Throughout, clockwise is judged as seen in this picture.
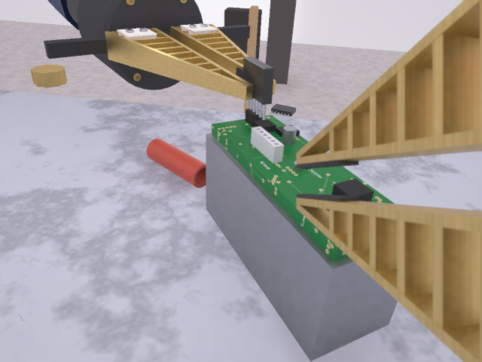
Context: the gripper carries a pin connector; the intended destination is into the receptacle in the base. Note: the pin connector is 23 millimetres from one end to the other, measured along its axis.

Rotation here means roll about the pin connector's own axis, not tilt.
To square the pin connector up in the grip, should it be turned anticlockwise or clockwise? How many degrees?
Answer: 13° anticlockwise

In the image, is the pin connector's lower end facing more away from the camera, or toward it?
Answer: away
